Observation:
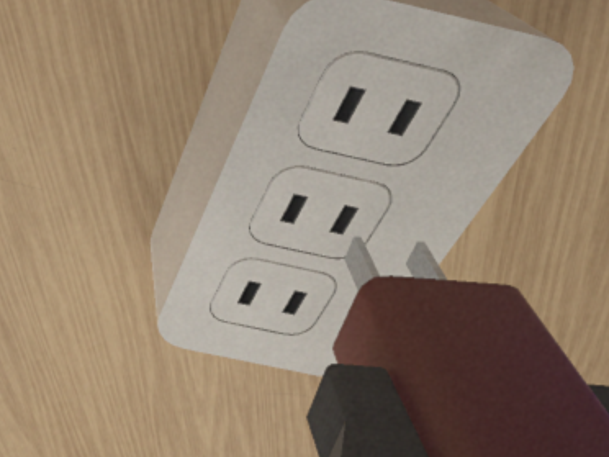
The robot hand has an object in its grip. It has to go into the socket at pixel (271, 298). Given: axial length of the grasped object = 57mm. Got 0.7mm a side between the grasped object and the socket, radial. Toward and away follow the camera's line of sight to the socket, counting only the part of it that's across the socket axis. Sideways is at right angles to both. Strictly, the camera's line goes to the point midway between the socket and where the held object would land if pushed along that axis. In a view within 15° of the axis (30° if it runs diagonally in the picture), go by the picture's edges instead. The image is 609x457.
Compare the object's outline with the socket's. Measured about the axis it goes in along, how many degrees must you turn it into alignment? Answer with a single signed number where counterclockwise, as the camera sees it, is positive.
-10 degrees
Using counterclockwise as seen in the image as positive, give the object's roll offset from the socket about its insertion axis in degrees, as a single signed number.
10
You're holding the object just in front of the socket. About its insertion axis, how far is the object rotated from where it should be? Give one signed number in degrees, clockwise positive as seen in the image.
-10°
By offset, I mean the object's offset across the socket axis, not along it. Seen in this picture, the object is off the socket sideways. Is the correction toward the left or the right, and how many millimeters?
Toward the left, 27 mm
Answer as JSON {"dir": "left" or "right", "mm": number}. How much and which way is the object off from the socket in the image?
{"dir": "right", "mm": 27}
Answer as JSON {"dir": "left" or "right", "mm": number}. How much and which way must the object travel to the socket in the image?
{"dir": "left", "mm": 27}
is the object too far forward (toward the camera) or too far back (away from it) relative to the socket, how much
too far forward, 25 mm
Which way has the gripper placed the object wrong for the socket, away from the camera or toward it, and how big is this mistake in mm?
Toward the camera, 25 mm.
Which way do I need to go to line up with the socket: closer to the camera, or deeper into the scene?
Deeper into the scene.
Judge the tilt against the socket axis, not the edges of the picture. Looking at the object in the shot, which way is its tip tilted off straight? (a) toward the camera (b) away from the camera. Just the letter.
a
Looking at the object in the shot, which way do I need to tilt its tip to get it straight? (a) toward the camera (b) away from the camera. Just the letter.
b
